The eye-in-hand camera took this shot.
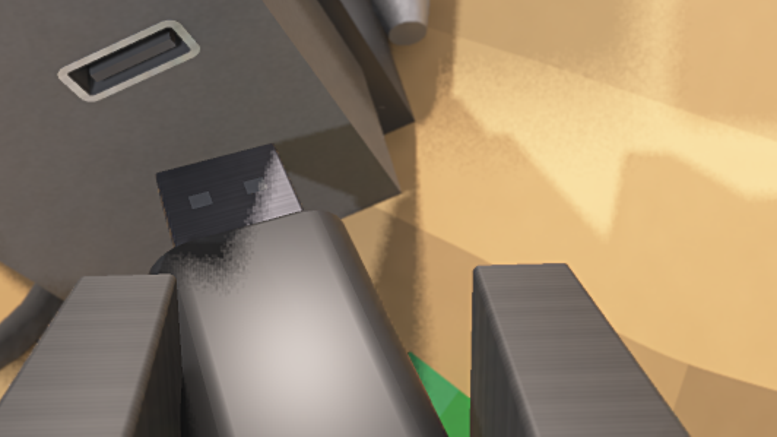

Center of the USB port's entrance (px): [129, 61]
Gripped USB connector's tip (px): [217, 173]
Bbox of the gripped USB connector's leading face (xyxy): [154, 140, 277, 205]
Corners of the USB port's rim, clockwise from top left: [65, 73], [170, 25], [192, 50], [91, 96]
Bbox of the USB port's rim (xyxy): [65, 25, 192, 96]
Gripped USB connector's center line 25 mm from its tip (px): [287, 368]
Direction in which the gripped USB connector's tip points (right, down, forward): [-0.32, -0.51, 0.80]
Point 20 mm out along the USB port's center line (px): [149, 224]

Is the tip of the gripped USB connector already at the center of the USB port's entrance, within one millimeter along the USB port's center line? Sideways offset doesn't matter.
No
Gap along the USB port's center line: 13.6 mm
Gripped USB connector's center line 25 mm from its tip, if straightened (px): [262, 419]
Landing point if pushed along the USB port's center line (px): [198, 70]

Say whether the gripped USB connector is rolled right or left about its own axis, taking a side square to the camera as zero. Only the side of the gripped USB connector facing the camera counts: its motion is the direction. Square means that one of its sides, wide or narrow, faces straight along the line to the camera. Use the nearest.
Right

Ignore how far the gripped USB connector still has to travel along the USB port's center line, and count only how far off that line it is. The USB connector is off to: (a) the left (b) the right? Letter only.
b

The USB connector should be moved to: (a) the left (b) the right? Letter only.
a

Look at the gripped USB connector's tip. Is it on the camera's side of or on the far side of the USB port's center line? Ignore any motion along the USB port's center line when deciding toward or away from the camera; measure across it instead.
Far side

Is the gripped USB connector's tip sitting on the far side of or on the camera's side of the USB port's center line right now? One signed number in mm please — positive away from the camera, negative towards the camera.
3.1

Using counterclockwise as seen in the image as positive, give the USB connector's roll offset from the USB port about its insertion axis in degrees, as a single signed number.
-23

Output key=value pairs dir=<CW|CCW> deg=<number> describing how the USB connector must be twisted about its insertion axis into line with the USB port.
dir=CCW deg=23

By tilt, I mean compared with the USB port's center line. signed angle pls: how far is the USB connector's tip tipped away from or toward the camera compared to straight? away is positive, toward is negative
+16°

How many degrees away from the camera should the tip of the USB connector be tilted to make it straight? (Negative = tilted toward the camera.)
-16°
